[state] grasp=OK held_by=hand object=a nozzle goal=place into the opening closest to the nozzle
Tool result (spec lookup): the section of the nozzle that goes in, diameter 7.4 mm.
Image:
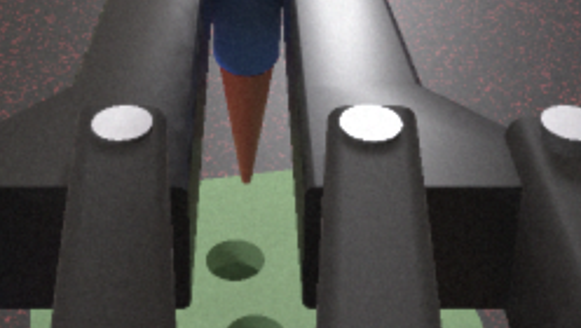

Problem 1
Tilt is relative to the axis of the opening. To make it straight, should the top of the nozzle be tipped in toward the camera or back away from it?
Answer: It should be tipped 17 degrees back away from the camera.

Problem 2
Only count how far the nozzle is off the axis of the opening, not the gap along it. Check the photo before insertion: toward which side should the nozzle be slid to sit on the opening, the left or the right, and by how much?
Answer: The left, 1.7 mm

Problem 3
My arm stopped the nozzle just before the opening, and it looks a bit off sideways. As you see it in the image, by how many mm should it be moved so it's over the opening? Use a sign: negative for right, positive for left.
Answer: +1.7 mm

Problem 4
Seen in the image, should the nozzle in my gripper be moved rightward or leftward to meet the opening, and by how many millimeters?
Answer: Leftward, 1.7 mm

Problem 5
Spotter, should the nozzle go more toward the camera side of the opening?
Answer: No

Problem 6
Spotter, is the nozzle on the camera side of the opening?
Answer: Yes

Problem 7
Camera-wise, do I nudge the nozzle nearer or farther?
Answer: farther
